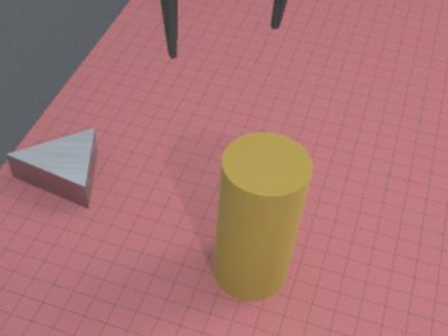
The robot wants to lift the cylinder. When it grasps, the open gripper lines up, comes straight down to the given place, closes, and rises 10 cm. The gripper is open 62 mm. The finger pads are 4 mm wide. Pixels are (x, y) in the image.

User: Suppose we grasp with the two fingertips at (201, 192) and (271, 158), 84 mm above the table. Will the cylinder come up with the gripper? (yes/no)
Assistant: no
